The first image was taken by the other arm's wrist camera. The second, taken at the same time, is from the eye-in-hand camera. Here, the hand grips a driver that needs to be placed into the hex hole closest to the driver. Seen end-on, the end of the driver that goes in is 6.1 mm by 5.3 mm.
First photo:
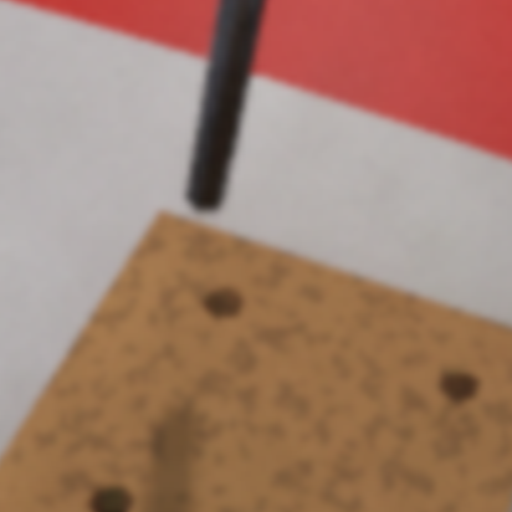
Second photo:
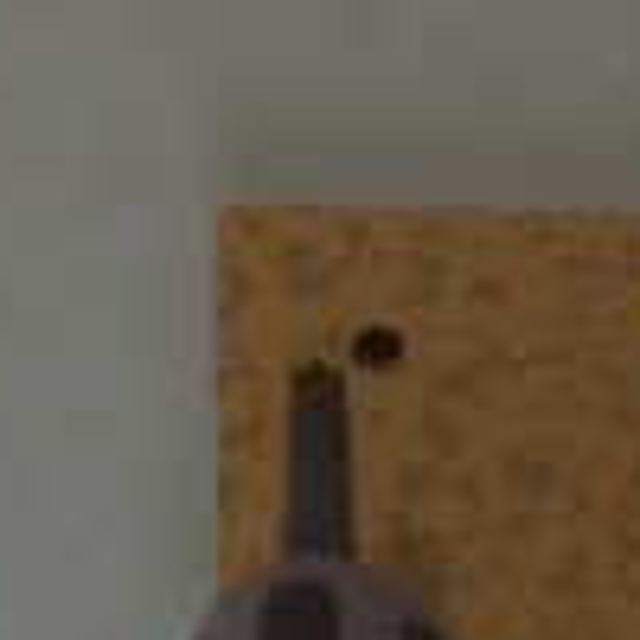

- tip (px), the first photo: (205, 201)
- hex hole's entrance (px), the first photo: (223, 303)
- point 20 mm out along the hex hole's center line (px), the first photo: (226, 213)
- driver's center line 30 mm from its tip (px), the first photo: (235, 38)
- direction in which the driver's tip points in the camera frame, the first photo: [-0.13, 0.62, 0.77]
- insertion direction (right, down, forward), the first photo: [-0.01, 0.63, 0.77]
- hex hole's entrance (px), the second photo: (377, 353)
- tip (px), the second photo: (318, 387)
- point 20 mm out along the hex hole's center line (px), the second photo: (359, 412)
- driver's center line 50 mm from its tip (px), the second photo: (317, 560)
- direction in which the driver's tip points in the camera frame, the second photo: [0.00, -0.20, 0.98]
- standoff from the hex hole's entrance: 18.8 mm
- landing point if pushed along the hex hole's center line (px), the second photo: (338, 333)
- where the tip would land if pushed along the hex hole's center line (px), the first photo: (204, 284)
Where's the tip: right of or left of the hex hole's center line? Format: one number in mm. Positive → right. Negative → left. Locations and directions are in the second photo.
-4.7
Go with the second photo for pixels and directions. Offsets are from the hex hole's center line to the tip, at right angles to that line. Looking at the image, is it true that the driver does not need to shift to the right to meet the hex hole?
No
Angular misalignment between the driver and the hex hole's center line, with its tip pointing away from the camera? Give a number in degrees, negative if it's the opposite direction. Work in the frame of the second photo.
5
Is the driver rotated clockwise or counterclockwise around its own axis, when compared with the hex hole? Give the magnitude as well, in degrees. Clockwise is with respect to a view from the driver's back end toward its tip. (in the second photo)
Hard to tell from this view: somewhere between 20 deg clockwise and 9 deg counterclockwise. A closer look or another angle would help.
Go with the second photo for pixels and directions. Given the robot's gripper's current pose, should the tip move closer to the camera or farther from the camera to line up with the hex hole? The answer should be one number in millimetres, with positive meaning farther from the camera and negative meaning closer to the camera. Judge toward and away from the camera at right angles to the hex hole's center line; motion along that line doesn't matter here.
0.7
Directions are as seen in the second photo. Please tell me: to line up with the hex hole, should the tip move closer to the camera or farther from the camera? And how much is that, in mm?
farther, 0.7 mm
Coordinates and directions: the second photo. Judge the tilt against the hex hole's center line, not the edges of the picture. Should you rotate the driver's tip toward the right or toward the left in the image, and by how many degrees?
Toward the right, 5°
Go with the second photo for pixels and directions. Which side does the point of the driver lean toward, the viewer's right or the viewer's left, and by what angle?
The viewer's left, 5°
